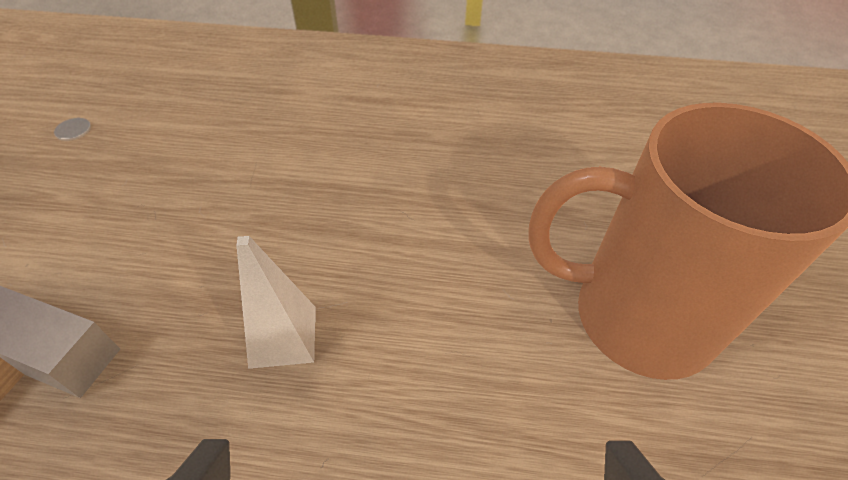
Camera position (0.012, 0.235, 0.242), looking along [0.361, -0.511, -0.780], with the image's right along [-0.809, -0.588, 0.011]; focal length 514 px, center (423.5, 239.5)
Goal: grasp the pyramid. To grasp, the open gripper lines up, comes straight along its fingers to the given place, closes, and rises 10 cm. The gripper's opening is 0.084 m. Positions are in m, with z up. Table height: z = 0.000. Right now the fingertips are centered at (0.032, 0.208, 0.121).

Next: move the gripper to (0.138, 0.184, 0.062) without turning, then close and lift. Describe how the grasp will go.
The fingers miss it, and close on air.

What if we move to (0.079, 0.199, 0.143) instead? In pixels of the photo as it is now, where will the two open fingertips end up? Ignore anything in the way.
(94, 274) and (455, 277)
